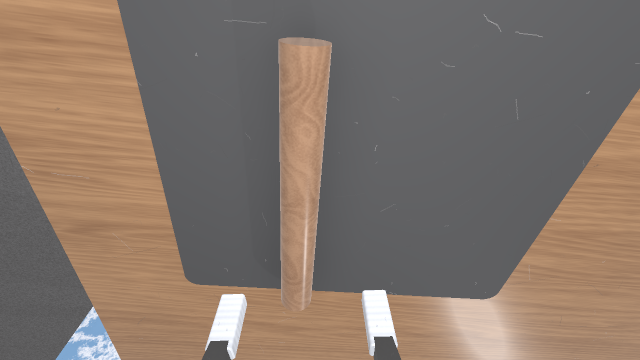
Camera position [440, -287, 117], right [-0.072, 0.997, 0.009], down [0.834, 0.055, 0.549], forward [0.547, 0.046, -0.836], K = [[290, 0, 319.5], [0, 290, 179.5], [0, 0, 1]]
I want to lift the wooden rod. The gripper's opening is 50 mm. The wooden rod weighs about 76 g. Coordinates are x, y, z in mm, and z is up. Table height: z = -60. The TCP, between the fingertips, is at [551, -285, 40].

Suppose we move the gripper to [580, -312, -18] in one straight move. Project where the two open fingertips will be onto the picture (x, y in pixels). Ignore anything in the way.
[225, 244] and [302, 242]

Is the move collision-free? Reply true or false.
true

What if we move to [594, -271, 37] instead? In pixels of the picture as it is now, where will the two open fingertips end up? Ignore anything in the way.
[279, 343] and [375, 340]

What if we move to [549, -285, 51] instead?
[240, 320] and [366, 316]

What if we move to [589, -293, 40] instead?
[236, 344] and [336, 341]

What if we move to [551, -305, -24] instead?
[234, 204] and [316, 202]
